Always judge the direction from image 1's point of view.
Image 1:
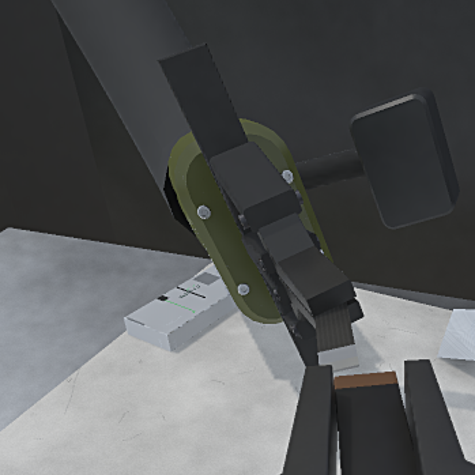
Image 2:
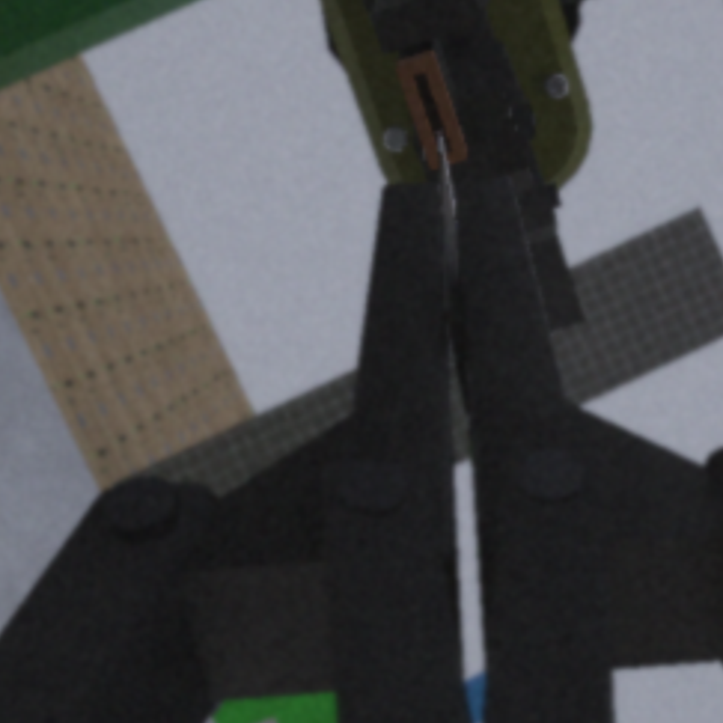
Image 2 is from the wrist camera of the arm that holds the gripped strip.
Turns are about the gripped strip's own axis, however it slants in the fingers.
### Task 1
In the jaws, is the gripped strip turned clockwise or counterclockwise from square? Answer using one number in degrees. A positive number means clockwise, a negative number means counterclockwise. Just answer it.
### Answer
7.2
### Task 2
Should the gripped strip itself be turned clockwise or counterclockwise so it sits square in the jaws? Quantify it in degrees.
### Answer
Counterclockwise, 7.2°
